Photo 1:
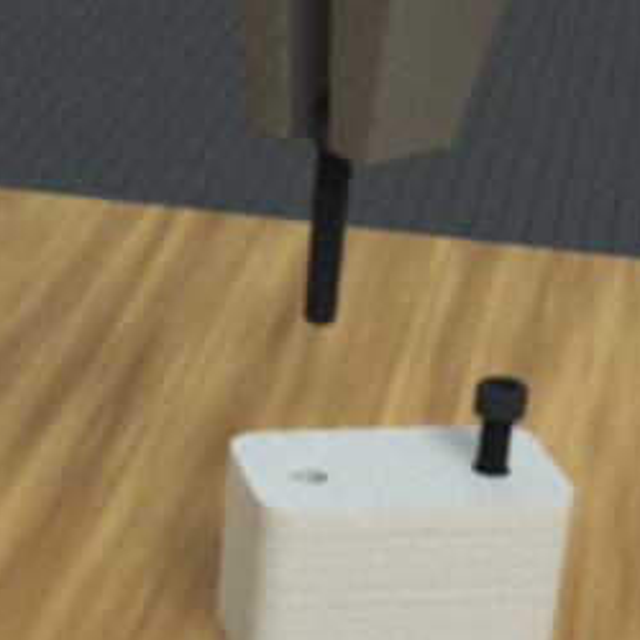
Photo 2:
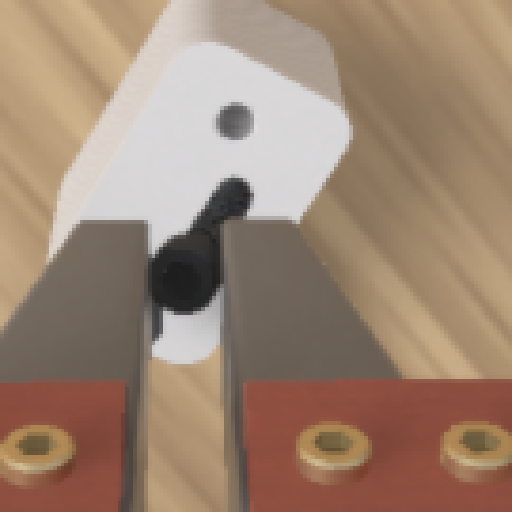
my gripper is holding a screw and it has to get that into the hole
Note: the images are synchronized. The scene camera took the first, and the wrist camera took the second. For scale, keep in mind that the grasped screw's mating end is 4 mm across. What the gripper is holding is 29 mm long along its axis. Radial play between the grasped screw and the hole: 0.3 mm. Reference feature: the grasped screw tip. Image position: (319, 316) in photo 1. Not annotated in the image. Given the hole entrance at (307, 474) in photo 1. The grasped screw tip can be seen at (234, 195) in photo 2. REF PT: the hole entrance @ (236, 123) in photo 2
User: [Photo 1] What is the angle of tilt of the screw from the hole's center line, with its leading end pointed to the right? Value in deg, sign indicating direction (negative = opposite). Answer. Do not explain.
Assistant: 0
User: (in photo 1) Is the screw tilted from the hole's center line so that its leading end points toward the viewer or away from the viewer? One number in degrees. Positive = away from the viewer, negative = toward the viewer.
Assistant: 16
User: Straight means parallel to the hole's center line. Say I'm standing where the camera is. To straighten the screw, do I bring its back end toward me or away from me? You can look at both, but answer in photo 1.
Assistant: Away
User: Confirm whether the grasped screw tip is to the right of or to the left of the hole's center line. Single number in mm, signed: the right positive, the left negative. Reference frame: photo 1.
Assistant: 0
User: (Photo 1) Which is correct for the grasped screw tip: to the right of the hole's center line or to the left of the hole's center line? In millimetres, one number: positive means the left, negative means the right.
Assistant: 0
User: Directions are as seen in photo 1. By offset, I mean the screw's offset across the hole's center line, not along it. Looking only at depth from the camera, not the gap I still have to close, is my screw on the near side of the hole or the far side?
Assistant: It's on the near side.
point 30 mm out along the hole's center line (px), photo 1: (330, 241)
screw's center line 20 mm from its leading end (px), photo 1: (332, 174)
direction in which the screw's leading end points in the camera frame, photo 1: [0.05, 0.72, 0.69]
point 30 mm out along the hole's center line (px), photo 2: (245, 248)
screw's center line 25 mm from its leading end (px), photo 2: (189, 267)
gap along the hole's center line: 21 mm
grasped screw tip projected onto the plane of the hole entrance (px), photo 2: (229, 112)
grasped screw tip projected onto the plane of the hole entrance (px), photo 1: (304, 479)
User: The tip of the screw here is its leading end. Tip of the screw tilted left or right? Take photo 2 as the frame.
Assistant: Right
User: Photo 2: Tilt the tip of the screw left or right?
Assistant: Left
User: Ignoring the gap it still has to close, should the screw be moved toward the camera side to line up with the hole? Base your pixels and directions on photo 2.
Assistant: No
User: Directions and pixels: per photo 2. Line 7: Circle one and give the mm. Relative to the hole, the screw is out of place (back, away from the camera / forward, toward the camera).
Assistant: Forward, toward the camera, 1 mm
